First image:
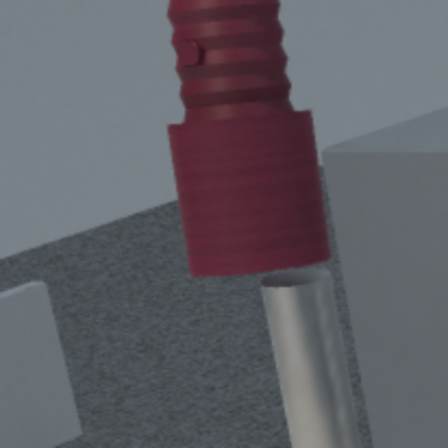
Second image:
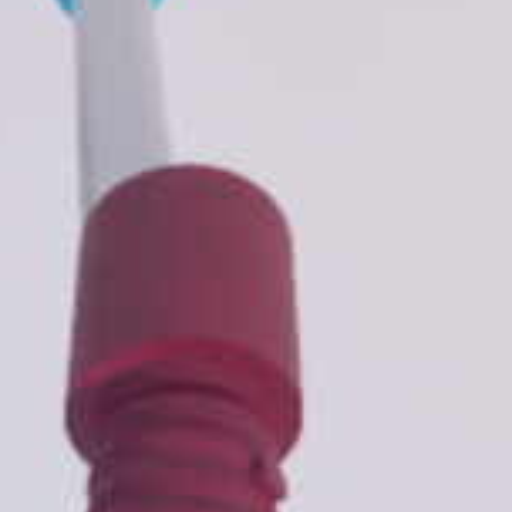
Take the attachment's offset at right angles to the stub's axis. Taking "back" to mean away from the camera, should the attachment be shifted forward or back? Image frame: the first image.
back

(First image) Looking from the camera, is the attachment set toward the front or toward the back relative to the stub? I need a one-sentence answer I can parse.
It is set toward the front.

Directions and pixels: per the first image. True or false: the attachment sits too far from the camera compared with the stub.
False

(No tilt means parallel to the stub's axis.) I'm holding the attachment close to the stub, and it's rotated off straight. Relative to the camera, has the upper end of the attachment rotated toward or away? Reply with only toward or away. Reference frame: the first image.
away

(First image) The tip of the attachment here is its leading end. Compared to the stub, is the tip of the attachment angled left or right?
Left.

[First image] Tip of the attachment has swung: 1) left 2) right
1

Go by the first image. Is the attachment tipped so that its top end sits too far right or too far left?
right

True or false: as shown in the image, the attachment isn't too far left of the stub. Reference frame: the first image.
False
